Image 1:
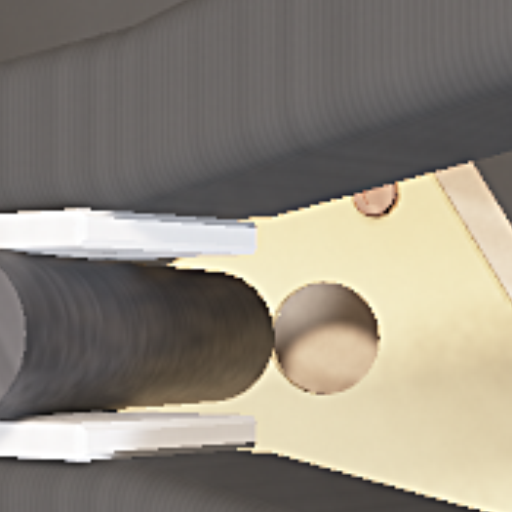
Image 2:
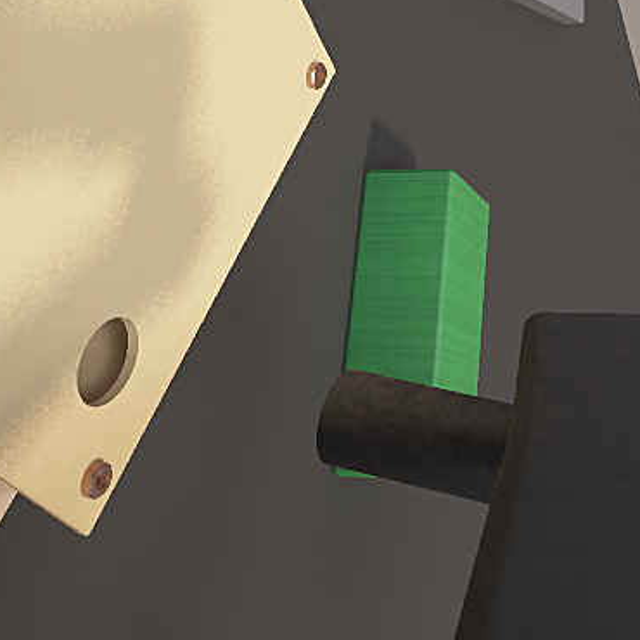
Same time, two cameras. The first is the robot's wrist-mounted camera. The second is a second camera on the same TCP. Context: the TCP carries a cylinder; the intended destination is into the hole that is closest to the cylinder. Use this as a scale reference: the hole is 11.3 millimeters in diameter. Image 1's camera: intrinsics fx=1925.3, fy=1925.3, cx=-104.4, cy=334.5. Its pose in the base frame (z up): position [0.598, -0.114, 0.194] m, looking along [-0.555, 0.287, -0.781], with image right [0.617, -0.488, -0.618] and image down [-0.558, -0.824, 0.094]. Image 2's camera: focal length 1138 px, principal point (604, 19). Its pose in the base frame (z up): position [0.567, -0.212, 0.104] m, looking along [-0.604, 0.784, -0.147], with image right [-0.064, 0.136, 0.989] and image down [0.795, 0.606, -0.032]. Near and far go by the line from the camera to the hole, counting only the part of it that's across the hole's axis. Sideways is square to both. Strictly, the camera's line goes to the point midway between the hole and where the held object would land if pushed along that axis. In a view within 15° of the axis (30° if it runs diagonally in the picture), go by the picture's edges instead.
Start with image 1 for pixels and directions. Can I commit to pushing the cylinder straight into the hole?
Yes. It's lined up and straight, so guide it straight in.
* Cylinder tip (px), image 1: (211, 336)
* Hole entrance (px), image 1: (323, 338)
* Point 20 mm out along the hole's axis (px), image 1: (260, 337)
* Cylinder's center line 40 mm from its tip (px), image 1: (7, 334)
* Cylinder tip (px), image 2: (340, 416)
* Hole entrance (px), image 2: (108, 361)
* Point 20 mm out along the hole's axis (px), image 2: (244, 393)
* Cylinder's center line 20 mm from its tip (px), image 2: (495, 452)
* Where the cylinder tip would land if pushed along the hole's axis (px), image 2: (108, 361)
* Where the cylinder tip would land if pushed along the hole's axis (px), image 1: (323, 338)
